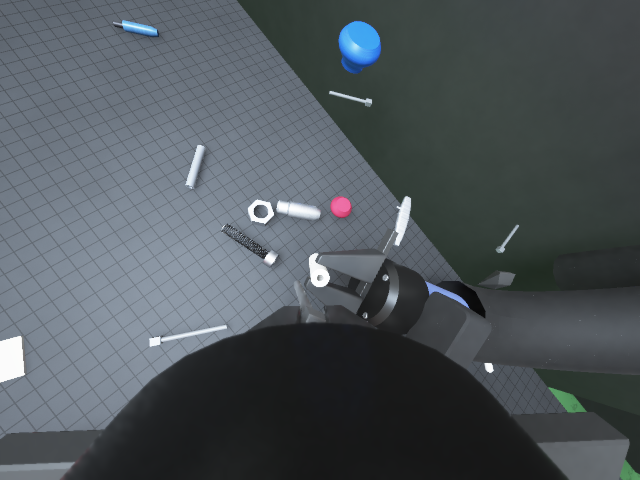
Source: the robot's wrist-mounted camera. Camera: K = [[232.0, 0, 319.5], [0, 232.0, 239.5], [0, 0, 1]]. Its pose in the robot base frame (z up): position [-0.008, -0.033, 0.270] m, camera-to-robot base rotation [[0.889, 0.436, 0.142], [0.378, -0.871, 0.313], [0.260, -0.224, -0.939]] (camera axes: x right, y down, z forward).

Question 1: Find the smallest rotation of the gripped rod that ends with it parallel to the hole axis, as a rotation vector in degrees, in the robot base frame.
[10, -2, -1]
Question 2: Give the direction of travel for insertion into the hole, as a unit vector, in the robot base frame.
[0.00, 0.42, -0.91]
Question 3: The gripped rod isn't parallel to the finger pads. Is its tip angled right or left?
Left
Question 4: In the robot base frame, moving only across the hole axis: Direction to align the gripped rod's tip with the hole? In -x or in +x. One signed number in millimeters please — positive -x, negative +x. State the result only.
-14.8
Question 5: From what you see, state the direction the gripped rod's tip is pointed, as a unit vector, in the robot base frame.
[-0.04, 0.26, -0.96]
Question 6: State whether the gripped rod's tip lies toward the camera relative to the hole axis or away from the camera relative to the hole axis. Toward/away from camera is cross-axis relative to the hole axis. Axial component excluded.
Toward
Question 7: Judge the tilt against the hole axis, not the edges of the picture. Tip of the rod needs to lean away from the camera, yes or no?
No
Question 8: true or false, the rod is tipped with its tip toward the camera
false
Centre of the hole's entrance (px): [320, 278]
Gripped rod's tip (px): [297, 284]
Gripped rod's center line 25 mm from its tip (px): [301, 294]
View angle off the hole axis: 19 degrees
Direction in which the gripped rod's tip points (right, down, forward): [-0.18, -0.03, 0.98]
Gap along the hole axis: 17.0 mm
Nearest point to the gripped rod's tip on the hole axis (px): [322, 287]
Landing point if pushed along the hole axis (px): [297, 275]
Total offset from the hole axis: 15.6 mm
